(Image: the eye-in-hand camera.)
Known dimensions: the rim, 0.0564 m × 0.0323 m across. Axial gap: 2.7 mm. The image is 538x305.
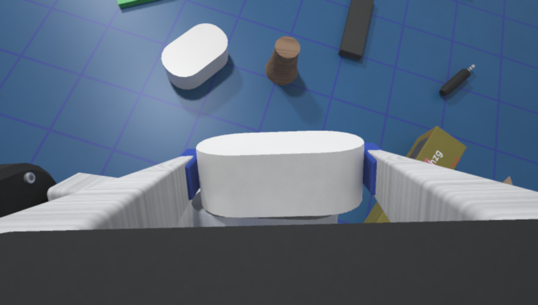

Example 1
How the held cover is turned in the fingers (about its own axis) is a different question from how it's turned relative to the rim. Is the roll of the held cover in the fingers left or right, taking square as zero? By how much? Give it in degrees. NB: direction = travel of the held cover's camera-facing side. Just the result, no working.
0.0°
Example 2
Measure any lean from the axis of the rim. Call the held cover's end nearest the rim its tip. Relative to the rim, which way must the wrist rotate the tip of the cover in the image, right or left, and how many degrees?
Left, 4.0 degrees
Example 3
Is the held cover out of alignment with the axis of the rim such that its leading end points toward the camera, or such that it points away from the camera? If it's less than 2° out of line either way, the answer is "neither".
neither
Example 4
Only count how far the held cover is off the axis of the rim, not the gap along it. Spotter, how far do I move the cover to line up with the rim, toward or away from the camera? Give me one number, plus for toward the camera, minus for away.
-2.0 mm
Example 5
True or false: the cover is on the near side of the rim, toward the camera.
True
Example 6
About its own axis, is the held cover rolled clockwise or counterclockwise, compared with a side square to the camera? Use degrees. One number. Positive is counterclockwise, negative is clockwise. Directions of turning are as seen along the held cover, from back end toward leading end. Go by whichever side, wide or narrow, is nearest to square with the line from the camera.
0.0
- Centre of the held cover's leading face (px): [281, 196]
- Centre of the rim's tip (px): [265, 200]
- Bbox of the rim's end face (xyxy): [191, 184, 337, 219]
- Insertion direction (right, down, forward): [-0.03, 0.97, 0.25]
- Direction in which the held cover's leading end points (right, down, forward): [0.04, 0.97, 0.25]
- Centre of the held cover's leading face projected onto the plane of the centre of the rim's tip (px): [280, 202]
